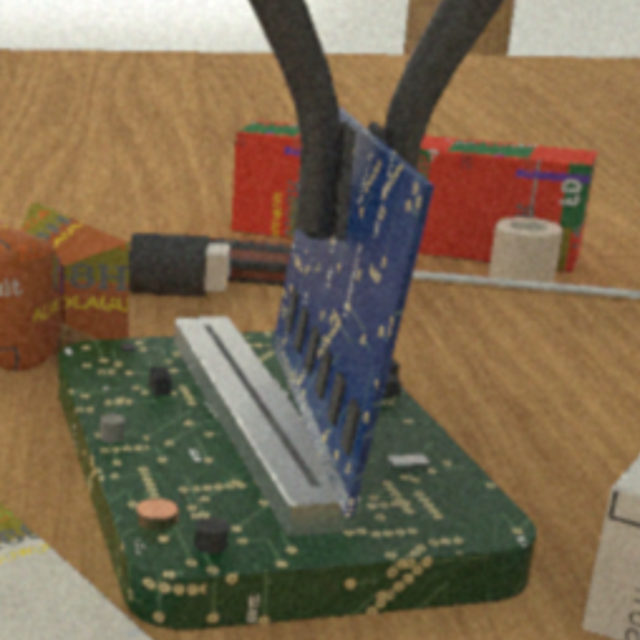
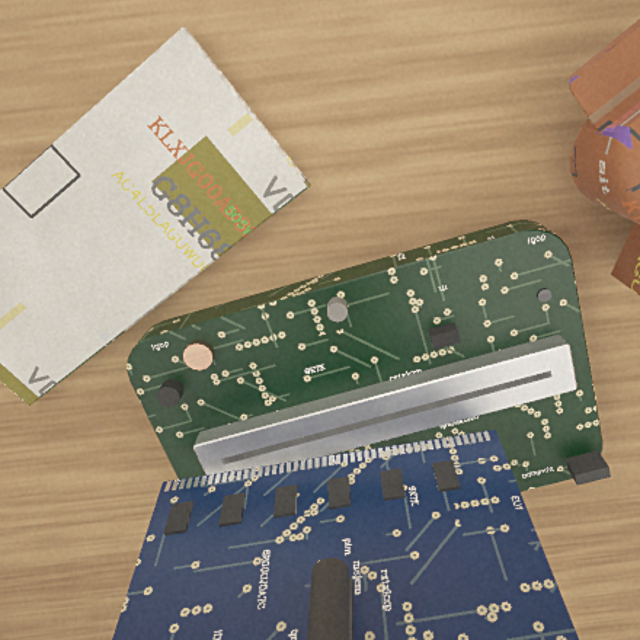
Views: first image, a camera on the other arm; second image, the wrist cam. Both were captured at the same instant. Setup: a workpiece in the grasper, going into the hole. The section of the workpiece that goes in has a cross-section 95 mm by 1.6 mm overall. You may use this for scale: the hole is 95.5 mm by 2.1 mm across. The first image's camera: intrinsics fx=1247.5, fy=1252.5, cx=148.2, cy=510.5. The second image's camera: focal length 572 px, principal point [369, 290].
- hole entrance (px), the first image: [253, 394]
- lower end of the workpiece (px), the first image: [306, 418]
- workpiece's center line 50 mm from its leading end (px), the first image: [356, 188]
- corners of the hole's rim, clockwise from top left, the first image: [204, 327], [212, 327], [318, 481], [308, 482]
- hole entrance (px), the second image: [383, 418]
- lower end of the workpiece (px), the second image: [329, 457]
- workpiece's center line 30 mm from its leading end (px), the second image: [331, 548]
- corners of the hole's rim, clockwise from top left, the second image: [227, 457], [543, 372], [545, 378], [230, 463]
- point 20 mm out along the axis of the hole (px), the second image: [388, 463]
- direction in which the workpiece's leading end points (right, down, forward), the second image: [-0.08, -0.46, 0.88]
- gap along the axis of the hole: 1.2 mm
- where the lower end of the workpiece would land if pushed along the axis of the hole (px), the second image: [329, 454]
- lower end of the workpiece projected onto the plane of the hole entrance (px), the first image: [305, 423]
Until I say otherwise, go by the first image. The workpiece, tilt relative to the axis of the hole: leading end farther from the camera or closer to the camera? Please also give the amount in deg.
closer, 2°
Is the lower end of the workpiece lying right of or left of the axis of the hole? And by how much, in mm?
right, 12.0 mm
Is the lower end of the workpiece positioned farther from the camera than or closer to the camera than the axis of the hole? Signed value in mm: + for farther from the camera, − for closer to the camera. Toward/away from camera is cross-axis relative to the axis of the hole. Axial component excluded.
-15.0
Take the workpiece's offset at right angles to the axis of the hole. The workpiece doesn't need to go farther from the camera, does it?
Yes, it does.
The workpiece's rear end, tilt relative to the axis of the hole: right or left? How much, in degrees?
right, 7°
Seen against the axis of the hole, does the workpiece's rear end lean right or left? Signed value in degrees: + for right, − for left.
7
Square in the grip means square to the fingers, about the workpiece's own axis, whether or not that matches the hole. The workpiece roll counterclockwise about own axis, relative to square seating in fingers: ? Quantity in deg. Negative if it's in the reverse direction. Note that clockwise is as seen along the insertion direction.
0
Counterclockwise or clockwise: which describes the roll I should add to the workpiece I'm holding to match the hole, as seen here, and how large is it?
Counterclockwise, 8°.
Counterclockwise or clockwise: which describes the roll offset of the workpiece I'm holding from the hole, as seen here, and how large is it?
Clockwise, 8°.
